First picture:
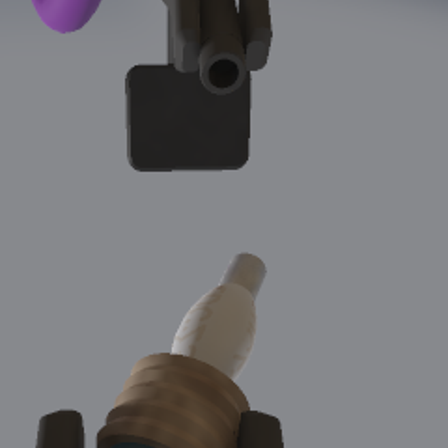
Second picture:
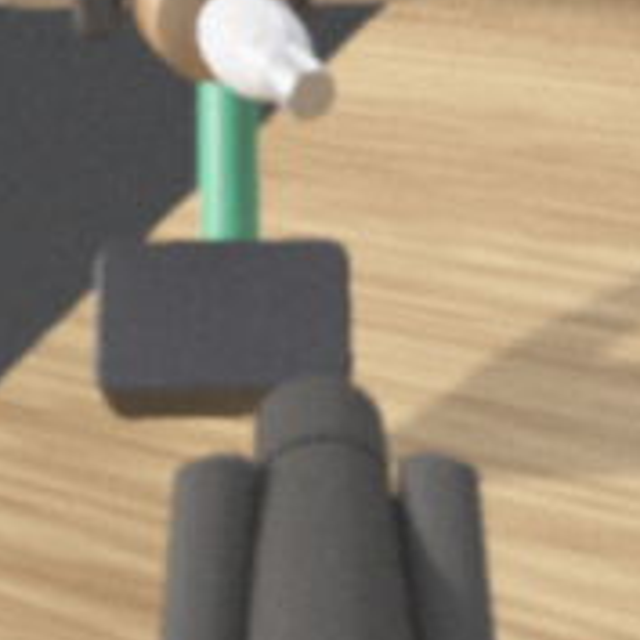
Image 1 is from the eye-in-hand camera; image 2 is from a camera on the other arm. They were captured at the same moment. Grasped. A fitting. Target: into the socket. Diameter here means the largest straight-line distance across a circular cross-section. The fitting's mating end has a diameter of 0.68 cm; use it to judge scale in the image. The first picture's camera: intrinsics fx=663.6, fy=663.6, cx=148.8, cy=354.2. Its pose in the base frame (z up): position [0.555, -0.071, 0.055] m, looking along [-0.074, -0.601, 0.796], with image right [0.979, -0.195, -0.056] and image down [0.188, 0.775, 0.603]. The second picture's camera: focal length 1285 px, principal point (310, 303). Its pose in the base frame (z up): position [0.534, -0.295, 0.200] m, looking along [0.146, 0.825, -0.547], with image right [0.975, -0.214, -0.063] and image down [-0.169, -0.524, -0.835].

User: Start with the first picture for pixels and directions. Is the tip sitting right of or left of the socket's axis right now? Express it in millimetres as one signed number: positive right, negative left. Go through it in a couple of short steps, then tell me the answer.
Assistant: Tip at (248, 267), socket at (223, 73)
Gap along the axis ≈ 59.1 mm
Pushed straight in, it lands at (226, 86)
Its miss has a component of 2.1 px right
Scale that way ≈ 4.42 px/mm
Offset = 2.1 / 4.42 = 0.5 mm
Answer: 0.5
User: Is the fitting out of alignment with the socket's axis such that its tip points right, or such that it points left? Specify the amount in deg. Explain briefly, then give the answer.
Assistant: Tip at (248, 267)
30 mm back along its center line: (189, 395)
If it were straight, that would be at (265, 410)
The difference has a component of 73.3 px left
At about 6.71 px/mm, that's 73.3 / 6.71 = 10.9 mm
Its tail end leans asin(10.9 / 30) = 21° that way, so its tip points right
Answer: right, 21°
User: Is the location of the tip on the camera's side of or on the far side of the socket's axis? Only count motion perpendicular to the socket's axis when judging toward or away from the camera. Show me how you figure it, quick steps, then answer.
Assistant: Tip at (248, 267), socket at (223, 73)
Gap along the axis ≈ 59.1 mm
Pushed straight in, it lands at (226, 86)
Its miss has a component of 12.8 px away from the camera
Scale that way ≈ 4.05 px/mm
Offset = 12.8 / 4.05 = 3.2 mm
Answer: far side
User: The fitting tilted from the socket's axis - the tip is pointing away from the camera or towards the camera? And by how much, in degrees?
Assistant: away, 5°
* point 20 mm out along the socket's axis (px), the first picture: (229, 124)
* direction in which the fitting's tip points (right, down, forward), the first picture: [0.38, -0.72, 0.58]
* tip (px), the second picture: (311, 95)
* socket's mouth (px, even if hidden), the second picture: (319, 426)
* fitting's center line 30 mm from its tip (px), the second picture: (223, 17)
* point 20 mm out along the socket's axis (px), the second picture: (312, 293)
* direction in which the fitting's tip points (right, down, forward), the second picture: [0.40, 0.48, -0.78]
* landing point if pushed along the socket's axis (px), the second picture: (332, 395)
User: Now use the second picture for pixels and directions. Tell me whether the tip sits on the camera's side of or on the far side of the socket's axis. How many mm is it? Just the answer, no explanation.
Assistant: camera's side, 2.9 mm
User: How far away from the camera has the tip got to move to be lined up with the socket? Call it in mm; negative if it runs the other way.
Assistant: 2.9
